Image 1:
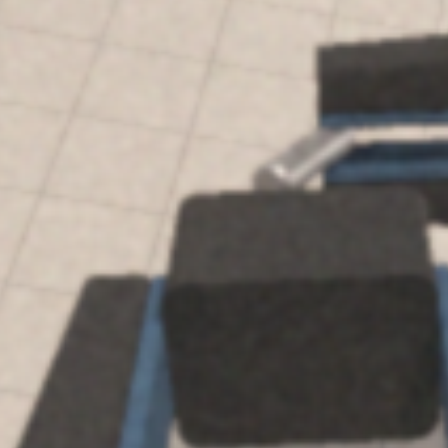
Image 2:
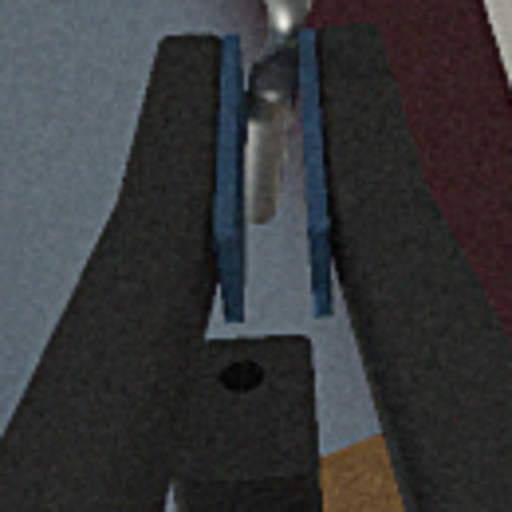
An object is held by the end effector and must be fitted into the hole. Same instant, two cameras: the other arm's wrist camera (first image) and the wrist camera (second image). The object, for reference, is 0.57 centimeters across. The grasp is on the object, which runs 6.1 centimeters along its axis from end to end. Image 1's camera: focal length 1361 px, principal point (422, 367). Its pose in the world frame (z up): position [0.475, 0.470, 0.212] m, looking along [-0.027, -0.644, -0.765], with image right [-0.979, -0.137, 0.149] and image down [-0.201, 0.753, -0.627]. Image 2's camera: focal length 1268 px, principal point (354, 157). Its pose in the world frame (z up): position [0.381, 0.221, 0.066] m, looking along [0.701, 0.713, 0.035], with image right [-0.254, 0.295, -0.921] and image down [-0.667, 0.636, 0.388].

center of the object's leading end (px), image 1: (269, 186)
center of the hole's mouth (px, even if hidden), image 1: (252, 267)
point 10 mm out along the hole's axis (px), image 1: (255, 226)
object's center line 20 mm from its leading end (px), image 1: (321, 147)
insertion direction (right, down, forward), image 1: [0.07, 0.55, -0.83]
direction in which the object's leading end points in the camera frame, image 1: [-0.28, 0.39, -0.88]
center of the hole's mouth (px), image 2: (242, 373)
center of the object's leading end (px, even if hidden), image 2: (255, 209)
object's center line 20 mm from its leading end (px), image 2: (268, 116)
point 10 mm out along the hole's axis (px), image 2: (235, 321)
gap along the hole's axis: 29.9 mm
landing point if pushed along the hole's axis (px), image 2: (272, 375)
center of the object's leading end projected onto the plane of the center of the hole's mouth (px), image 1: (262, 300)
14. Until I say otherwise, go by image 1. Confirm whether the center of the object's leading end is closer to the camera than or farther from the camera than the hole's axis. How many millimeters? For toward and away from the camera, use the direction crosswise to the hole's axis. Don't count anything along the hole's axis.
4.2 mm farther
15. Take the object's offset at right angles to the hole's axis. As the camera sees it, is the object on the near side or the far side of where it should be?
the far side
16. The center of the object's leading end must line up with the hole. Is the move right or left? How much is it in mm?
1.4 mm left
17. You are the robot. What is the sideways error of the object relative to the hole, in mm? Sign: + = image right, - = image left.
+1.4 mm
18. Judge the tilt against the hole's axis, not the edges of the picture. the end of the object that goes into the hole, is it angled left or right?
left
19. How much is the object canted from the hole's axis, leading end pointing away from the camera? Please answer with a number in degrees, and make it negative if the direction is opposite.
-7
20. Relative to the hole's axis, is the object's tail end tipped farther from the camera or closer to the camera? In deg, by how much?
7° farther
